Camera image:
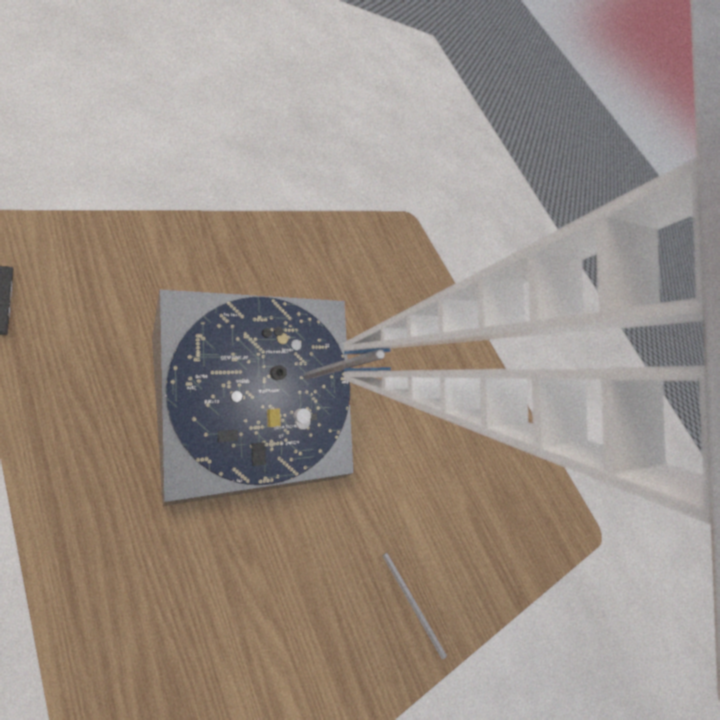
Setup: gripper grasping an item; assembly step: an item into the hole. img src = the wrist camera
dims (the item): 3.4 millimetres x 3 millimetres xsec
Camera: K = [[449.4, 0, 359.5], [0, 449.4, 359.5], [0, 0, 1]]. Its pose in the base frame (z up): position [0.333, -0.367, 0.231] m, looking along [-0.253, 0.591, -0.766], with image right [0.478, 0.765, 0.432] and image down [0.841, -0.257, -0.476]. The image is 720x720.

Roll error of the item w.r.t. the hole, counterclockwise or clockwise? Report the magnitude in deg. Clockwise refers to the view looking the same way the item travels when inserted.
Unclear from this view: probably between 26.0 deg clockwise and 10.0 deg counterclockwise. A closer look or another angle would help.
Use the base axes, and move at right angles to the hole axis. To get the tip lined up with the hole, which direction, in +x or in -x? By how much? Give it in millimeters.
-x, 3.4 mm
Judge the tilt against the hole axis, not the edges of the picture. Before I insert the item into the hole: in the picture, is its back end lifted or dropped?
Lifted
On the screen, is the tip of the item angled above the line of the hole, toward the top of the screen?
No
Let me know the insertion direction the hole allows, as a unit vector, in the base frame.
[-0.38, 0.11, -0.92]
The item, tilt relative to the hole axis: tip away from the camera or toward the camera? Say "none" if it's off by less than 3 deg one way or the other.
none
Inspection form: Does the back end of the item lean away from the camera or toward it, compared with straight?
The back end leans 2.3° away from the camera.
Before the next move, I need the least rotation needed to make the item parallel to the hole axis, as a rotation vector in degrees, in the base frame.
[3, 3, -1]
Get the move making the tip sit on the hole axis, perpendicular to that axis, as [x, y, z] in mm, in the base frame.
[-3.4, 0.9, 1.5]
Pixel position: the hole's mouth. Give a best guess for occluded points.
(279, 372)
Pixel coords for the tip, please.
(306, 376)
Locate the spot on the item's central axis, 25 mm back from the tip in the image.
(333, 368)
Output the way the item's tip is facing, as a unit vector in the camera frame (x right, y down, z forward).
[-0.52, 0.15, 0.84]
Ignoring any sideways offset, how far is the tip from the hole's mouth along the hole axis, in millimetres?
33.2 mm
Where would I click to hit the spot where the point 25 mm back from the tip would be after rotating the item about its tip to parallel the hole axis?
(332, 372)
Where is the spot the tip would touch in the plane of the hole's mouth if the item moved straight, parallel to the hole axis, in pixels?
(280, 380)
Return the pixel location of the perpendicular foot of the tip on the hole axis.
(305, 367)
